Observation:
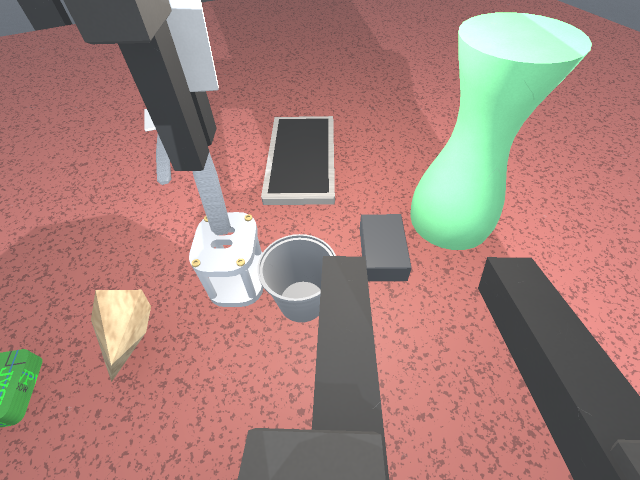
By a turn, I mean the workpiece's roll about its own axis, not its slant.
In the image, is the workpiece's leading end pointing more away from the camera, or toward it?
Away
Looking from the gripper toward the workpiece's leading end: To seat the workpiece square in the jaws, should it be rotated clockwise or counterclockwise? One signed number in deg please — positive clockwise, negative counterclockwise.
10
